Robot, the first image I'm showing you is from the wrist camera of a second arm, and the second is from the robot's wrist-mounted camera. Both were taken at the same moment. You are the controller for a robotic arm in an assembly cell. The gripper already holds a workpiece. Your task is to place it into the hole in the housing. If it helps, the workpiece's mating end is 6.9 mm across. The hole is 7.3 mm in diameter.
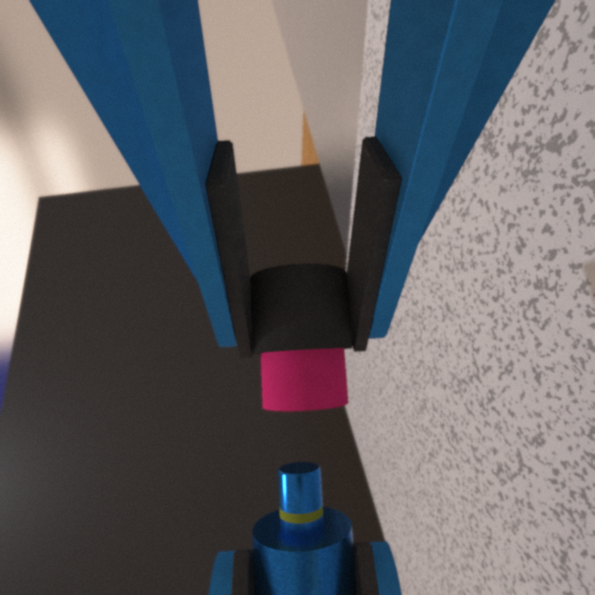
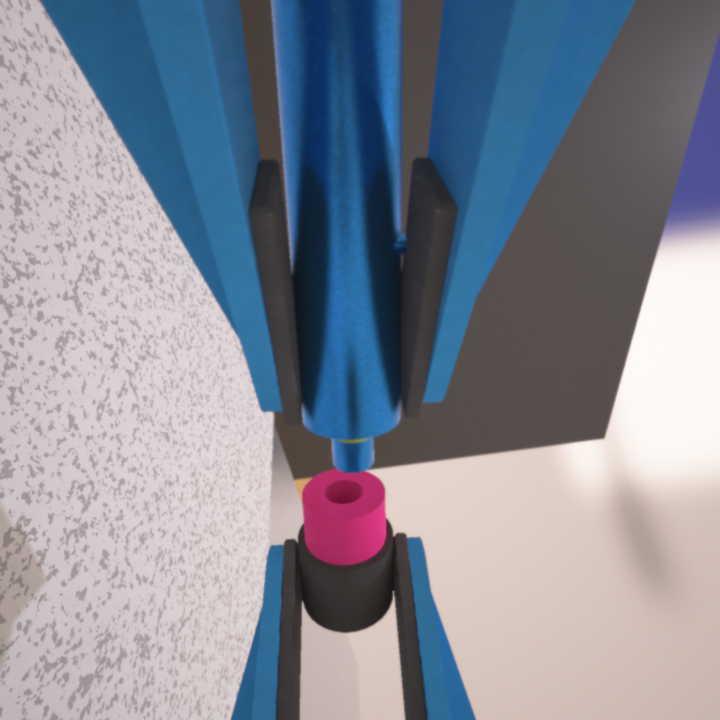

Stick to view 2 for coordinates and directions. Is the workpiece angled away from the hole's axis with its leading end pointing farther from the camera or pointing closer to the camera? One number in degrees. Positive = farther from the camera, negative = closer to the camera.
0

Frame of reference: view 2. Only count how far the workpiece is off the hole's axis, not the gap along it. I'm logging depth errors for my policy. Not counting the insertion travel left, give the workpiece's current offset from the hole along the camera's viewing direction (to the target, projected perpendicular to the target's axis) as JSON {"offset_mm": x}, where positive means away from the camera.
{"offset_mm": -4.9}

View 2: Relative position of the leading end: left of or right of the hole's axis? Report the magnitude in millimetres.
1.9 mm right

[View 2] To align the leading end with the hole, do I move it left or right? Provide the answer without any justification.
left
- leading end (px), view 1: (299, 467)
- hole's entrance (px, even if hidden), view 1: (305, 404)
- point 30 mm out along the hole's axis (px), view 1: (316, 589)
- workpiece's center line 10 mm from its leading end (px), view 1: (302, 534)
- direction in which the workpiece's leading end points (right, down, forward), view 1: [-0.06, -0.98, 0.17]
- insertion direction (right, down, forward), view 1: [-0.06, -0.98, 0.17]
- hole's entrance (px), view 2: (343, 491)
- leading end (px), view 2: (353, 462)
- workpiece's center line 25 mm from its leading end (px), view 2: (348, 316)
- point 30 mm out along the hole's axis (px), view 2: (336, 336)
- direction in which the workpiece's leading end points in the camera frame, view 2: [0.02, 0.95, 0.32]
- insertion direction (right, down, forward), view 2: [0.02, 0.95, 0.32]
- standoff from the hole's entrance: 9.3 mm
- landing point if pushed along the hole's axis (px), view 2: (355, 508)
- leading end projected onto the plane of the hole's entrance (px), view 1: (296, 408)
